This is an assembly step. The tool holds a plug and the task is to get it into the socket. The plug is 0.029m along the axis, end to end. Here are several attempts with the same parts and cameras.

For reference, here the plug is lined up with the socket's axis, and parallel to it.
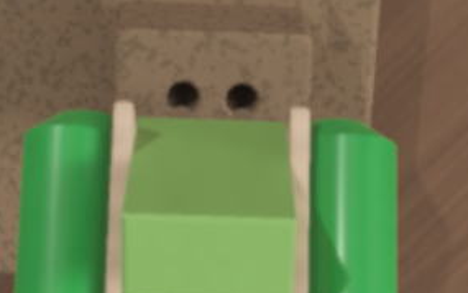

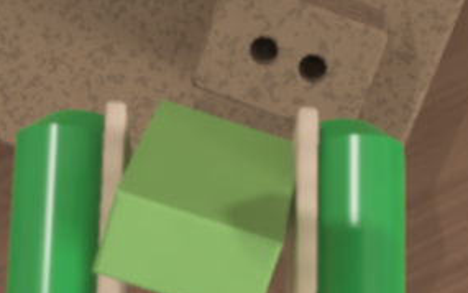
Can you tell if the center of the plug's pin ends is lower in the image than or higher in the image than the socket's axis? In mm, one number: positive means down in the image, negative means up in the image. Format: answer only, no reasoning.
-0.5
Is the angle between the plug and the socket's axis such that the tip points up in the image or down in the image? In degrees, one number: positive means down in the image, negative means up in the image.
-1.9
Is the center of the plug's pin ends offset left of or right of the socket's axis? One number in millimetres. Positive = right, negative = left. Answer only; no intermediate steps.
-2.9

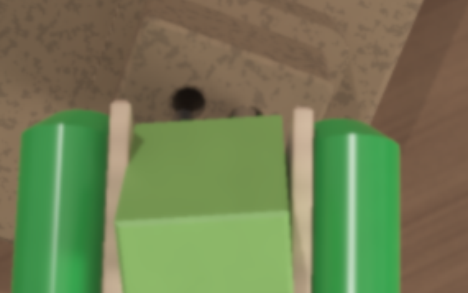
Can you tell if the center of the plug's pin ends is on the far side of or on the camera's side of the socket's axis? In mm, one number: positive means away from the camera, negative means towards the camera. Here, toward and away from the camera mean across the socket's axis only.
0.1
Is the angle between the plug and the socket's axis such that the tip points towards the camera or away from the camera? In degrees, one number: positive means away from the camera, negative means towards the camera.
0.0
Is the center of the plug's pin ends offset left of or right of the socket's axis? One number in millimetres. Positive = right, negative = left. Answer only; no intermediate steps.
-0.3

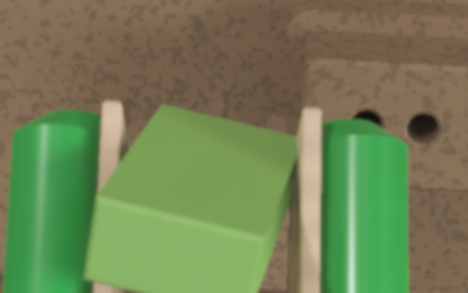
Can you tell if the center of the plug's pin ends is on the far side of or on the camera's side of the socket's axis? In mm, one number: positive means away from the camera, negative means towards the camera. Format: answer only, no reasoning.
-3.3
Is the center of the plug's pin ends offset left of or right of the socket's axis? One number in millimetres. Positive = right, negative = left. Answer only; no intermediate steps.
-12.8

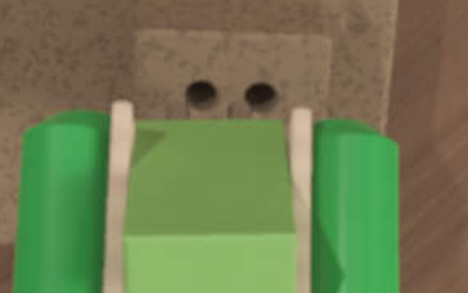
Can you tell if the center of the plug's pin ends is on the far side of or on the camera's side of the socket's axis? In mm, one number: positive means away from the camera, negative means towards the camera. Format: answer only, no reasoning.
-0.8
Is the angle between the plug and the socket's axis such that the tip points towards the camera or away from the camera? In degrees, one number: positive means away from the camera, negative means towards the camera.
2.6
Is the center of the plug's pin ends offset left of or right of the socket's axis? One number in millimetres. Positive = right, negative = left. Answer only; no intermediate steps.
-1.8

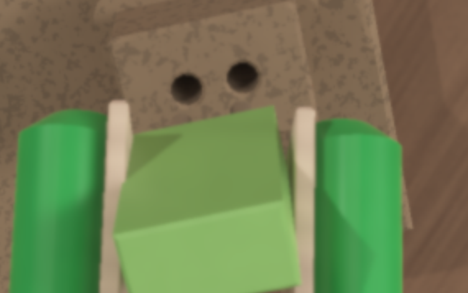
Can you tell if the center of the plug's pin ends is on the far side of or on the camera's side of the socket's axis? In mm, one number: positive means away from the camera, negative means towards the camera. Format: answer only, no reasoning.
0.3
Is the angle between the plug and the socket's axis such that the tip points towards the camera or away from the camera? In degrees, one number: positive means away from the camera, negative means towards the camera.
0.0
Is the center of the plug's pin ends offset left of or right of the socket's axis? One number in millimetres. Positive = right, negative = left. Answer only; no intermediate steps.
-0.2

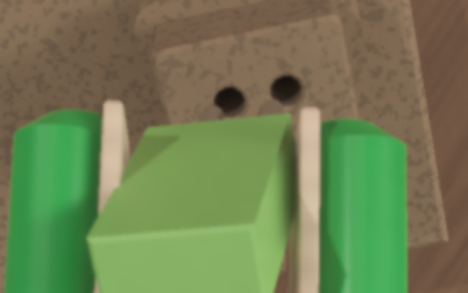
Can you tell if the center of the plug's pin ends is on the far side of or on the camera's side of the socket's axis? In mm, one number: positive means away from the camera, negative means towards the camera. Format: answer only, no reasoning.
-1.2
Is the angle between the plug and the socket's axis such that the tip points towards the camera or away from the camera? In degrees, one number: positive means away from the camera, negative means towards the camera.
-2.5
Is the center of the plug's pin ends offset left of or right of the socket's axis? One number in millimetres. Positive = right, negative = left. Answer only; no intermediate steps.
-1.4
